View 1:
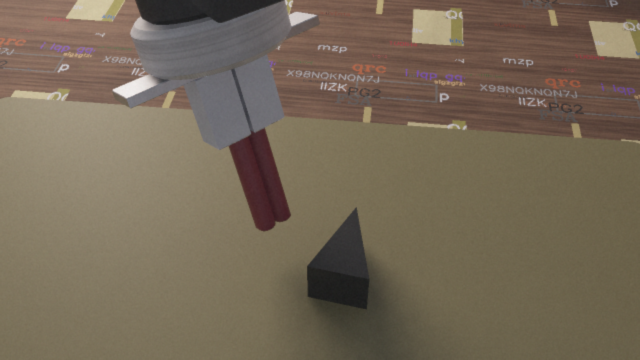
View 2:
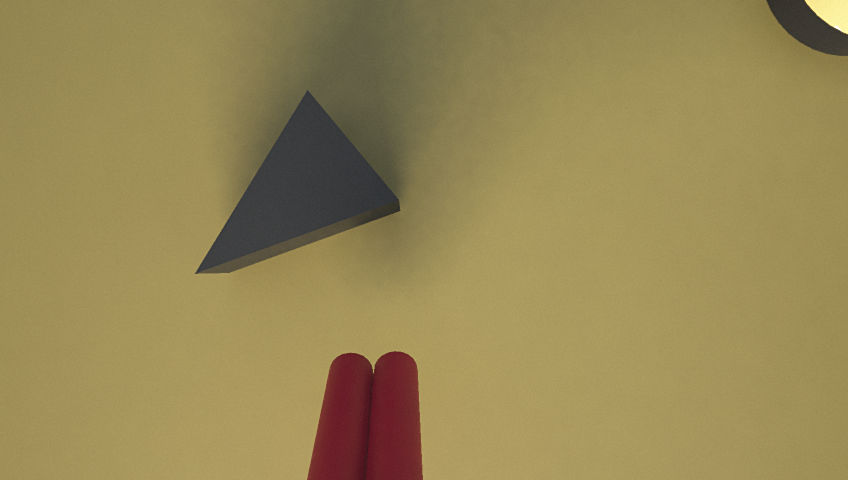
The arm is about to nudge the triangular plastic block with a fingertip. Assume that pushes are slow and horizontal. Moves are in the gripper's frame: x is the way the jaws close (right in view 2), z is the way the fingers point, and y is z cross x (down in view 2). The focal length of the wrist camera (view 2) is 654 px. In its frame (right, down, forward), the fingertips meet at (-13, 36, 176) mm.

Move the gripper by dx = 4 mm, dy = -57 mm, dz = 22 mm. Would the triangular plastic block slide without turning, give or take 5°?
No

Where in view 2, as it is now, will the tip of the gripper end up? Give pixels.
(382, 147)

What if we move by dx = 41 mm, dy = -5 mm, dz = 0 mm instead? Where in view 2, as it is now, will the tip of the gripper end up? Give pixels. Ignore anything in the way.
(525, 354)
